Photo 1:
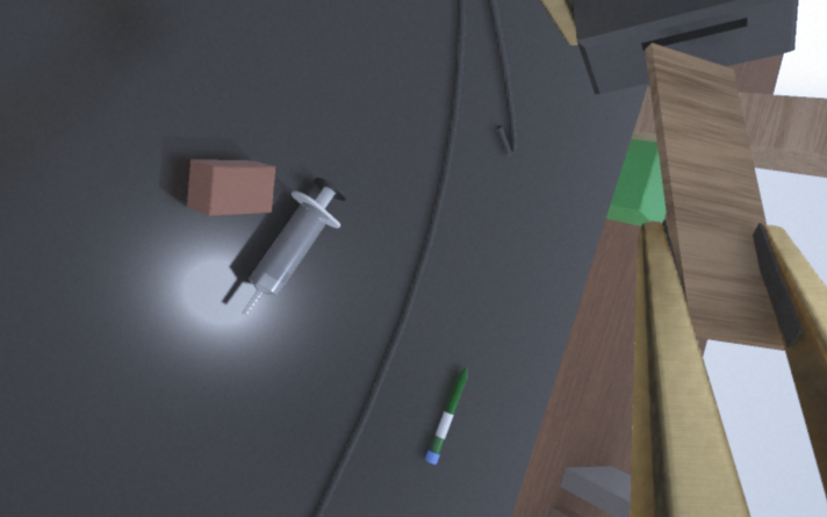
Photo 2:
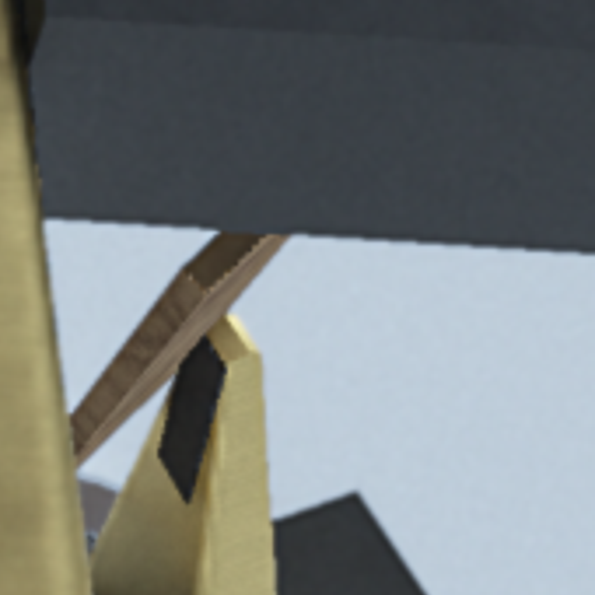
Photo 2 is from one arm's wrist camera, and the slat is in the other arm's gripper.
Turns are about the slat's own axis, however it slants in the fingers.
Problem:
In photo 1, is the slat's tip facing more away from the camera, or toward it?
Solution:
Away
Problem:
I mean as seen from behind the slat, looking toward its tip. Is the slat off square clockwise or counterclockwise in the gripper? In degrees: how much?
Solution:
21.8 degrees clockwise
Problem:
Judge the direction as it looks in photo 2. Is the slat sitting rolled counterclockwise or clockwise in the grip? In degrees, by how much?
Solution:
21.8 degrees counterclockwise
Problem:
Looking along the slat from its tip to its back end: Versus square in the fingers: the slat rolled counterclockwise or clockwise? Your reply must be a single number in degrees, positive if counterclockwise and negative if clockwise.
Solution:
+21.8
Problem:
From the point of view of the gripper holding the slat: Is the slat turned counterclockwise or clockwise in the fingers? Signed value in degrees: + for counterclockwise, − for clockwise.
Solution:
-21.8
